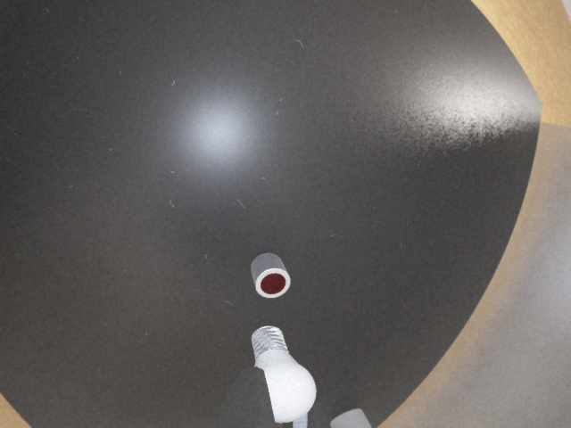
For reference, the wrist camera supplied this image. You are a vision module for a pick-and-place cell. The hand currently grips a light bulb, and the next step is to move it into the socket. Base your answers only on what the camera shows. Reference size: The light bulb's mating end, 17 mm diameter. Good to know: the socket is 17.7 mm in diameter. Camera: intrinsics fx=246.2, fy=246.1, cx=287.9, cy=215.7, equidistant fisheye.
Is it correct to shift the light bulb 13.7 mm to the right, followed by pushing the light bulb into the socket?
Yes. It's already straight, so go ahead.
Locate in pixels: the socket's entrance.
(273, 284)
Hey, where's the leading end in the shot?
(266, 335)
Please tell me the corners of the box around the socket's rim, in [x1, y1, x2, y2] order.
[260, 273, 285, 294]
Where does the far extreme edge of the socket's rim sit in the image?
(276, 293)
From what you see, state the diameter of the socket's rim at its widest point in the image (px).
26
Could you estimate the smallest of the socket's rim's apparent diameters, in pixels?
21
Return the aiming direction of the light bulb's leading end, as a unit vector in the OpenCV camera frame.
[-0.24, -0.33, 0.91]
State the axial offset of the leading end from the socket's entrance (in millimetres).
42.6
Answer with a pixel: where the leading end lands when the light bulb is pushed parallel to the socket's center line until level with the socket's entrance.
(253, 290)
